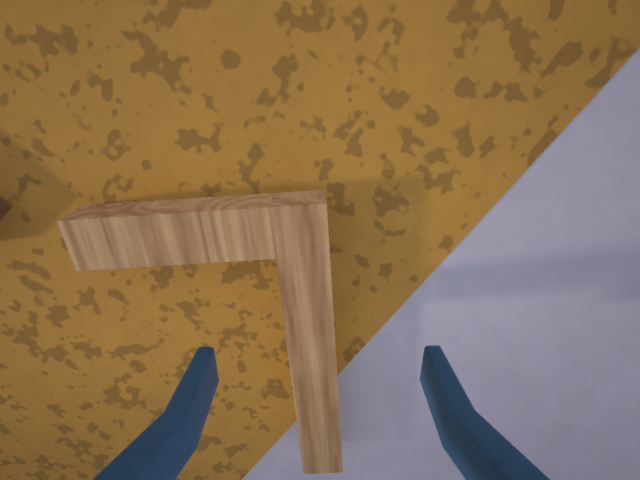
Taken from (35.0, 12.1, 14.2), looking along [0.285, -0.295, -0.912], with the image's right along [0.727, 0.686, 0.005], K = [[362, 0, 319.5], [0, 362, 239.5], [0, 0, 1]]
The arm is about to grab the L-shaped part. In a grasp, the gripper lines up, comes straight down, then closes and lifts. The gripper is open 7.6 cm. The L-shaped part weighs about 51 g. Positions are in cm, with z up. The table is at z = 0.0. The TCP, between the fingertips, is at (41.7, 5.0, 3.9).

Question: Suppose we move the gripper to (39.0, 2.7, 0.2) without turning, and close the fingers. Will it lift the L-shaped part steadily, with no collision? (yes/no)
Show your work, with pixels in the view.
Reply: Open fingertips: (159, 305) and (325, 304)
Their height above the table: 0.2 cm
Way in: a finger hits the L-shaped part at (335, 341).
Answer: no
